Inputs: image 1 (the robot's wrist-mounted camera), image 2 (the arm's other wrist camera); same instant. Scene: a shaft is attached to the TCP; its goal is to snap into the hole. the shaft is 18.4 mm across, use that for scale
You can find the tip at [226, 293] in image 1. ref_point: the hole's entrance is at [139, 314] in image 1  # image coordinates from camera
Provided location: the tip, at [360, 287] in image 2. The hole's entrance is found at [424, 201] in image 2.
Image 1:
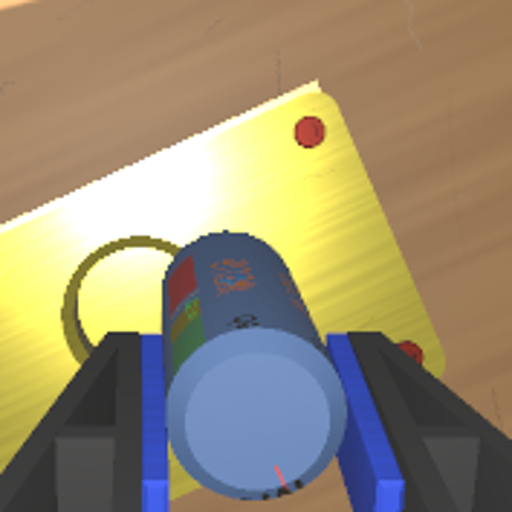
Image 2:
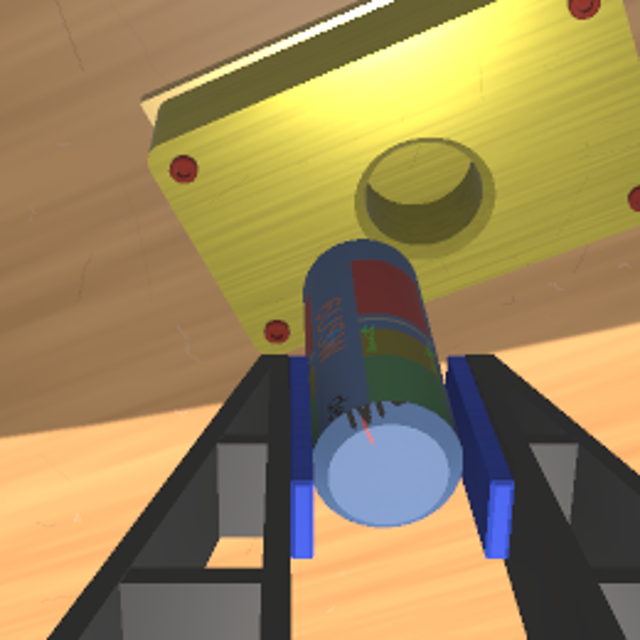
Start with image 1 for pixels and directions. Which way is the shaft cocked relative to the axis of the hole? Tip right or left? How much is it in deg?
0°
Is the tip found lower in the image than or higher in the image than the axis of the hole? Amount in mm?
Higher, 5 mm
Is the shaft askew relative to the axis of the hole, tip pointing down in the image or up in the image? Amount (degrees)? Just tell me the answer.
Up, 9°
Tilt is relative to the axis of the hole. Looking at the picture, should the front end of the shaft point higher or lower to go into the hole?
lower
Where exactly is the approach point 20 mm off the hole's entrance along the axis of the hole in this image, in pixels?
[140, 329]
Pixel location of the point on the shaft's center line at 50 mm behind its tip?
[255, 413]
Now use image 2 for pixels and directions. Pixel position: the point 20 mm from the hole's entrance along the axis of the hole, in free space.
[437, 265]
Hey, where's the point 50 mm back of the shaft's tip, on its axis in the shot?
[386, 462]
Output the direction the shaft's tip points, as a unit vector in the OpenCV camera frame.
[-0.01, -0.47, 0.88]
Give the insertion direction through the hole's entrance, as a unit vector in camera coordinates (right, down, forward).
[0.00, -0.61, 0.79]
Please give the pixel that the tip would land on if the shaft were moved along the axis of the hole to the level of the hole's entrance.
[354, 225]
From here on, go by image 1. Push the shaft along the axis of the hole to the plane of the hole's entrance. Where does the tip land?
[217, 282]
